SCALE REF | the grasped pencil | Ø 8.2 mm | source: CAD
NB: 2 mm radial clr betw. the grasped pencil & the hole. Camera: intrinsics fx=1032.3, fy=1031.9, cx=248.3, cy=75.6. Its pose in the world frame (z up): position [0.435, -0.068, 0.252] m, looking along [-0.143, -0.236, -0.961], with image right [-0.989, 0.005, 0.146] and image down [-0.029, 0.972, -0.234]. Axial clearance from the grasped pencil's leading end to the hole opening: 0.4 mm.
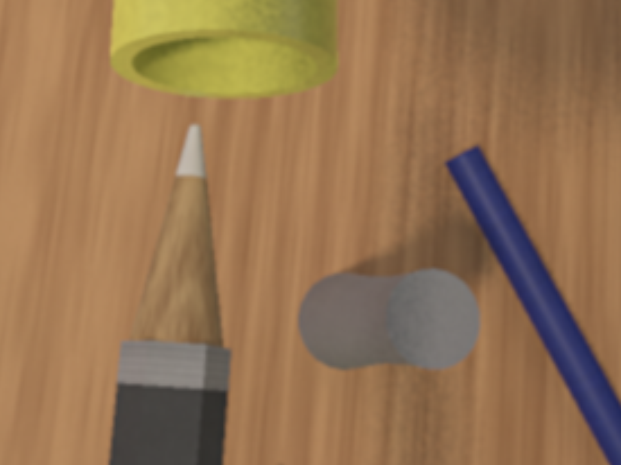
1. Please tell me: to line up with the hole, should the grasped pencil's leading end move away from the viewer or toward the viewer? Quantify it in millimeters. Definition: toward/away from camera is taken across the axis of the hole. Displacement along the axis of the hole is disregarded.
14.1 mm toward
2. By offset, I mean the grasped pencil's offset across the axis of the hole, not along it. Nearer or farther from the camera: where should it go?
nearer
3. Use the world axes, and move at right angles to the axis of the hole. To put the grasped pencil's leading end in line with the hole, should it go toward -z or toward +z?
+z
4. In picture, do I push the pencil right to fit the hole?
Yes
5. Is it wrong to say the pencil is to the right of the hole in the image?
Yes
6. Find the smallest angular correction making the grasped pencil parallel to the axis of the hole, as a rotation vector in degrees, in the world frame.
[0, 0, 3]
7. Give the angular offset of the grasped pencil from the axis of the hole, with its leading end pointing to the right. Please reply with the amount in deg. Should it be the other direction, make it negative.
3
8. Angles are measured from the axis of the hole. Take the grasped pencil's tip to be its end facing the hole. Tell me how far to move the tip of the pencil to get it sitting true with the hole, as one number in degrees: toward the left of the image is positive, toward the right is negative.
3°
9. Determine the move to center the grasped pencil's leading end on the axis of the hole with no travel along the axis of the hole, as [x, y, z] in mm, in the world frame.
[-0.5, -0.8, 14.2]
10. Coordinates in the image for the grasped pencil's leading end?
(195, 126)
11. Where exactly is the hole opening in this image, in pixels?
(224, 67)
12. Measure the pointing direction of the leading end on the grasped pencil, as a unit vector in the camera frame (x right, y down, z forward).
[0.07, -0.95, 0.30]
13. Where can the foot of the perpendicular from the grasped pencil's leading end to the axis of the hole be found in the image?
(224, 73)
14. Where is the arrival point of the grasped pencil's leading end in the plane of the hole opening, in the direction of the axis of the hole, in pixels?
(195, 120)
